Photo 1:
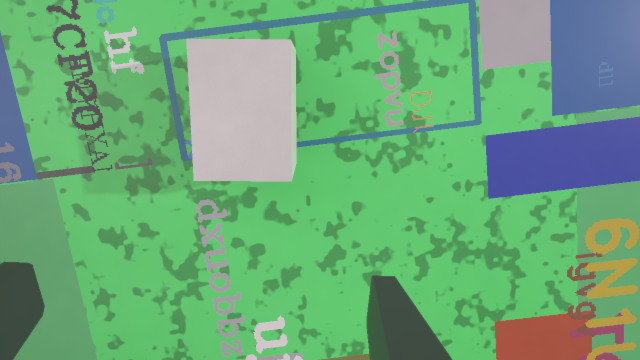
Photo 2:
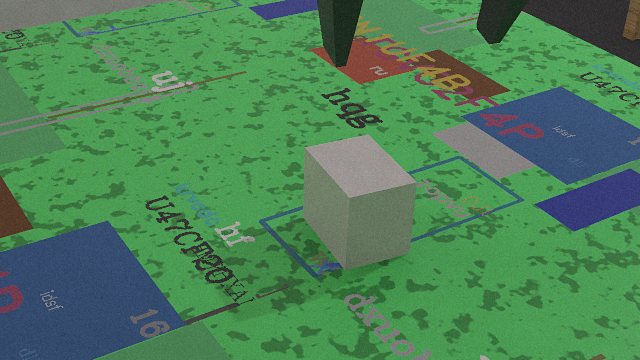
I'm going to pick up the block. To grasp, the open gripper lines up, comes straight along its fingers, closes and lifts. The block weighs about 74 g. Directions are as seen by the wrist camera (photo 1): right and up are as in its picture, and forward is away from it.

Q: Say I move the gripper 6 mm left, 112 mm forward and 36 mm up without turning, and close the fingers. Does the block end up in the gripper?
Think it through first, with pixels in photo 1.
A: Open fingertips: (177, 150) and (329, 156)
Their height above the table: 4 mm
Way in: clear.
The fingers overlap it by 40 mm from their tips.
Width at the pads: 36 mm
Once gripped, the pads press on it head-on.
Weight: about 74 g
Center of mass: (249, 109)
The pads can hold that.
Answer: Yes.

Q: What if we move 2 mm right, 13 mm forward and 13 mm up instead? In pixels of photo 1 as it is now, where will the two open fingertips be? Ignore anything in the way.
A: (81, 218) and (373, 229)

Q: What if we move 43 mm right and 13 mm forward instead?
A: (251, 273) and (540, 283)

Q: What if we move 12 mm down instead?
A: (38, 343) and (368, 354)

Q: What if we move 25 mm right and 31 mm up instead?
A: (158, 141) and (486, 155)

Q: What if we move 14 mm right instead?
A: (103, 285) and (432, 297)

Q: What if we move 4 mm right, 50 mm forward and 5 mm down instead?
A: (146, 265) and (364, 273)
